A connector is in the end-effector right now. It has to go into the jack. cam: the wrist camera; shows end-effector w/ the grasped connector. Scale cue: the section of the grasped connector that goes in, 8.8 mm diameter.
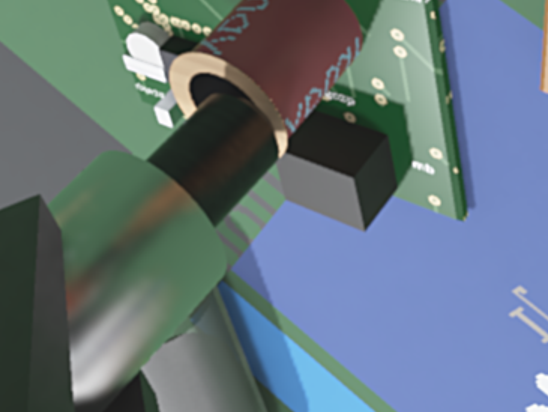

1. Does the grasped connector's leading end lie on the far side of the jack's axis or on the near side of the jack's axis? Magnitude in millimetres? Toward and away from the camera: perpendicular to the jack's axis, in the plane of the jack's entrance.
Near side, 3.5 mm
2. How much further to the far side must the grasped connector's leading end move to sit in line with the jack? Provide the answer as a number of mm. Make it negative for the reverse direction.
3.5
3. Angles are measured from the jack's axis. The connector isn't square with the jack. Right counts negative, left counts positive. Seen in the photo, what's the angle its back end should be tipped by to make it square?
-1.9°
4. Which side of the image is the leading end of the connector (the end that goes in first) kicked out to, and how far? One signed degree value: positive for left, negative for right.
-1.9°
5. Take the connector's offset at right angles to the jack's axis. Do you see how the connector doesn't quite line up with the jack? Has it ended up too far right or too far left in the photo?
It's ended up too far right.
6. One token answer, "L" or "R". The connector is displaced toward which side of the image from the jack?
R
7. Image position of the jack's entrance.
(226, 108)
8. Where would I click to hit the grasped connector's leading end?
(249, 122)
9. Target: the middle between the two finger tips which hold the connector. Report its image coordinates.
(36, 311)
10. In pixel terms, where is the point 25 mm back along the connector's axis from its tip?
(76, 301)
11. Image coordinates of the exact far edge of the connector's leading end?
(238, 133)
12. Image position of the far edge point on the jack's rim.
(211, 125)
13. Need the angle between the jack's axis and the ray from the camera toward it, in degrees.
59.1°
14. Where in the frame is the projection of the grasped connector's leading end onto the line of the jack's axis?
(217, 118)
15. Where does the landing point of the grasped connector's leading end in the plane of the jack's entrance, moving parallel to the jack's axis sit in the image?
(258, 111)
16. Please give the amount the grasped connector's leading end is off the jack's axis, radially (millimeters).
4.3 mm
